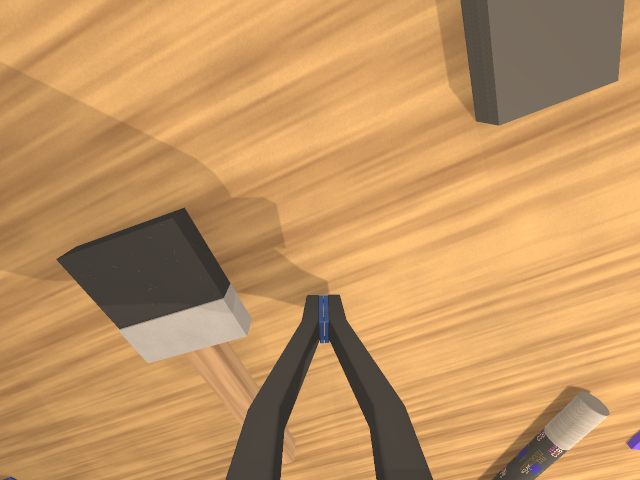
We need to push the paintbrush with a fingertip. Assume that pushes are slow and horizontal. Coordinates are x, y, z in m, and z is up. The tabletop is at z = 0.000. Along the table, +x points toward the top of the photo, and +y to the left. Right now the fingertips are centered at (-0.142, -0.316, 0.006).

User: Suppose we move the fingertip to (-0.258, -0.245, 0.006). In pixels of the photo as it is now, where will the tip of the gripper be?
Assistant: (222, 434)

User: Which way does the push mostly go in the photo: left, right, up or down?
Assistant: down

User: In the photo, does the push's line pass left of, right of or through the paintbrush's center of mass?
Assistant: Right of it

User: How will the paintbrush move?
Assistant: It slides, and turns clockwise by about 25° (seen from above).
